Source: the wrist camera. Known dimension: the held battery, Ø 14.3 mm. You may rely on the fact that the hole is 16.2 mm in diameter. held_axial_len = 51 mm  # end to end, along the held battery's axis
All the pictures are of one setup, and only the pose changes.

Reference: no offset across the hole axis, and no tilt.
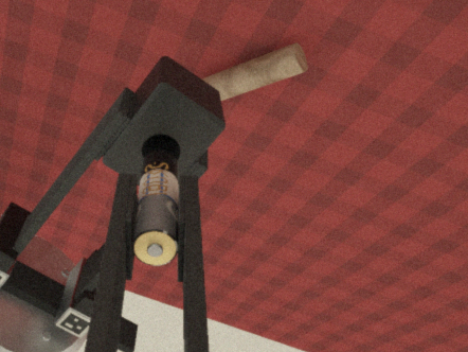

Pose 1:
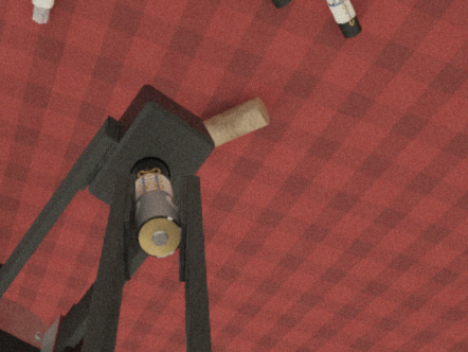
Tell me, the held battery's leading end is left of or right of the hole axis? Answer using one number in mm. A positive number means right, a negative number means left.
-0.2

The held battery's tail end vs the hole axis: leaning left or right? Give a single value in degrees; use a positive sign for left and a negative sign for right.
-0.1

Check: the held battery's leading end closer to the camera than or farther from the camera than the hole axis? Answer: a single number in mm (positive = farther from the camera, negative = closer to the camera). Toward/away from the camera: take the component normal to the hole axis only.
-0.2
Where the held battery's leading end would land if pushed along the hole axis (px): (149, 175)
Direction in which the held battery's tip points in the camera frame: [-0.07, -0.27, 0.96]

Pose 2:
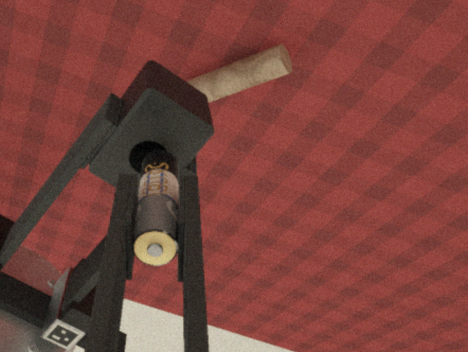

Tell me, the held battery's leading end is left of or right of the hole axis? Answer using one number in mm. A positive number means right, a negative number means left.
4.6

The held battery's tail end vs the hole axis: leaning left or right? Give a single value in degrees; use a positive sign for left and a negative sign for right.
2.0

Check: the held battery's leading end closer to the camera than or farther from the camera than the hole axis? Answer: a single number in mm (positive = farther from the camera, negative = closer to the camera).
0.0
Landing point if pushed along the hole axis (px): (160, 158)
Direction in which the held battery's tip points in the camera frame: [0.04, -0.43, 0.90]

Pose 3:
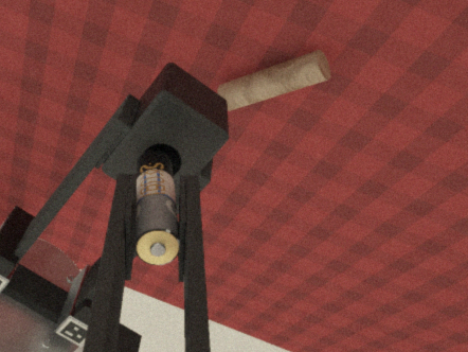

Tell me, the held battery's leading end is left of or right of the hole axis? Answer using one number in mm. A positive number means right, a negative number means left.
-2.7

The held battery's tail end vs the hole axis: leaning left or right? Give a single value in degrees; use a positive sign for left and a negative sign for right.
-7.4

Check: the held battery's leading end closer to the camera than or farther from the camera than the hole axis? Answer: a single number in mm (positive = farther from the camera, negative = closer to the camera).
0.5
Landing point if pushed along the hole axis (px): (154, 161)
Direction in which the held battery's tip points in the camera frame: [-0.03, -0.42, 0.91]

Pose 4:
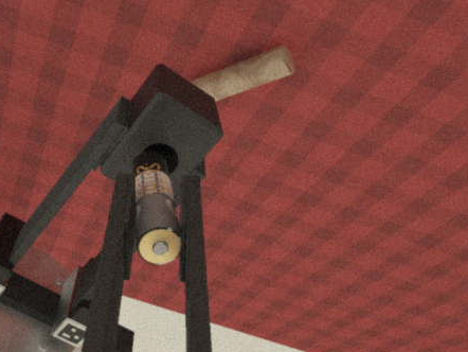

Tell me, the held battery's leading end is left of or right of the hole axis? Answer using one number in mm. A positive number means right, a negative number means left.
-4.1

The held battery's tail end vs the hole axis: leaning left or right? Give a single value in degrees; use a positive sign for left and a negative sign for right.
-4.5

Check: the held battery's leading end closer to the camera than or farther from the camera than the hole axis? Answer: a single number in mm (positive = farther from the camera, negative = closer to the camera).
-2.5
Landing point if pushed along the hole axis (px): (149, 155)
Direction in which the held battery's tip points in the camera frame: [-0.08, -0.41, 0.91]

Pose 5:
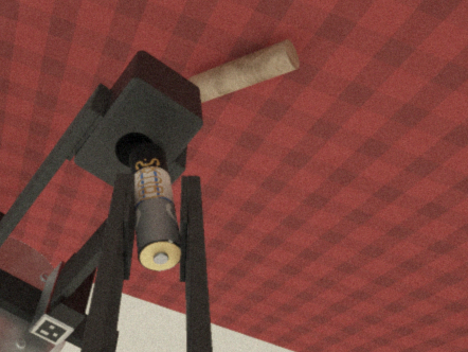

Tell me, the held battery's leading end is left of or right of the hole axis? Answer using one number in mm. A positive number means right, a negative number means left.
5.1

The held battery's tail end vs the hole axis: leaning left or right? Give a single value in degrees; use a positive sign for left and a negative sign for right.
-8.5

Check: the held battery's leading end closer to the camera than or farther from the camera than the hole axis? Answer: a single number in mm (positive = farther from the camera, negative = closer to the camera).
1.4
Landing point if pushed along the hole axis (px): (147, 155)
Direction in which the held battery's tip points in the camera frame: [-0.09, -0.56, 0.82]

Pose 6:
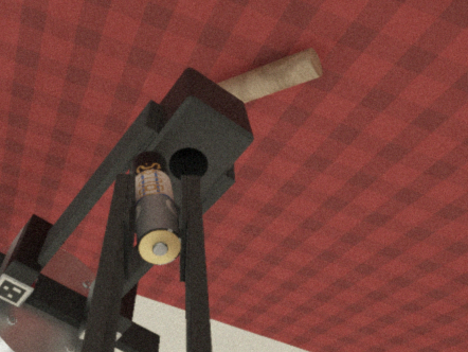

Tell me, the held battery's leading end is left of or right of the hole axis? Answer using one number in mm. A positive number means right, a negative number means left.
-15.9

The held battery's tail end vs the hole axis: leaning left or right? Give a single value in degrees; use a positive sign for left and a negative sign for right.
-6.7

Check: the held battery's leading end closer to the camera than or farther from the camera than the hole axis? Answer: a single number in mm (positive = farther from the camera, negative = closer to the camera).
-3.6
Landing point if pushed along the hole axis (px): (150, 155)
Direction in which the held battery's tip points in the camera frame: [-0.08, -0.42, 0.91]

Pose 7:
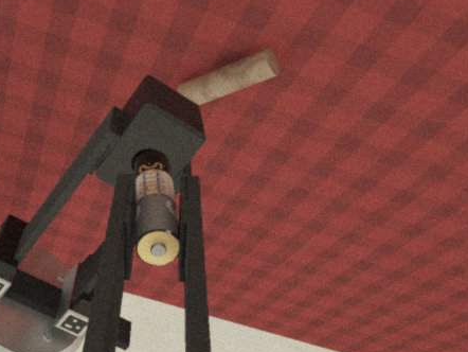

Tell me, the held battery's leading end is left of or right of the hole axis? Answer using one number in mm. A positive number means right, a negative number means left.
1.5

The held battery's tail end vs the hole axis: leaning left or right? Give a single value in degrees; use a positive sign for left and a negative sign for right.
-1.4

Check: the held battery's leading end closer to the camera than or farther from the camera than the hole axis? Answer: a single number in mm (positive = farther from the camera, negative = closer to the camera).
-16.3
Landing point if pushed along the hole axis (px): (151, 132)
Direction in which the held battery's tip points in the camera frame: [-0.04, -0.43, 0.90]
